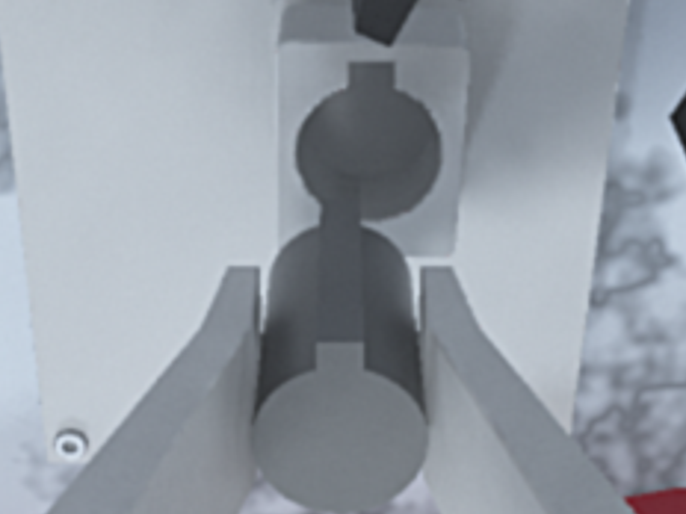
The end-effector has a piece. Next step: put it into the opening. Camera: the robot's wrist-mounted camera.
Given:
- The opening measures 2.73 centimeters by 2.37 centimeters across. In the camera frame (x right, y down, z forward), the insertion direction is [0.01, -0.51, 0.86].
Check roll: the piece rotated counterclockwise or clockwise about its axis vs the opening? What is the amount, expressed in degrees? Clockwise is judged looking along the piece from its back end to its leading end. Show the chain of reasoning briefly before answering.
Across its leading end, its midline runs from (268, 287) to (412, 287)
Matched to the opening, that would run from (268, 286) to (412, 289)
So it's rolled about 1° counterclockwise
Answer: Counterclockwise, 1°
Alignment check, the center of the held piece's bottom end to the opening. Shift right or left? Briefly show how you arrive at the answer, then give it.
Leading end at (340, 287), opening at (369, 155)
Gap along the axis ≈ 17.8 mm
Pushed straight in, it lands at (341, 236)
Its miss has a component of 28.3 px left
Scale that way ≈ 6.12 px/mm
Offset = 28.3 / 6.12 = 4.6 mm
Answer: Right
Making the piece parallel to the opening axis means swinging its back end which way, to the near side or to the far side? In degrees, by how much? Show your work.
Leading end at (340, 287)
30 mm back along its center line: (340, 392)
If it were straight, that would be at (338, 395)
The difference has a component of 3.5 px to the near side
At about 6.18 px/mm, that's 3.5 / 6.18 = 0.6 mm
Its back end leans asin(0.6 / 30) = 1° that way, so its leading end points to the far side
Answer: Far side, 1°
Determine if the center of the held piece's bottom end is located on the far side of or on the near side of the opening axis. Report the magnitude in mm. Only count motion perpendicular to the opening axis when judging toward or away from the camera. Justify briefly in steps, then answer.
Leading end at (340, 287), opening at (369, 155)
Gap along the axis ≈ 17.8 mm
Pushed straight in, it lands at (341, 236)
Its miss has a component of 80.9 px to the far side
Scale that way ≈ 5.56 px/mm
Offset = 80.9 / 5.56 = 14.6 mm
Answer: Far side, 14.6 mm
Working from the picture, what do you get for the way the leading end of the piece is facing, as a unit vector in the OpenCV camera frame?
[0.00, -0.49, 0.87]
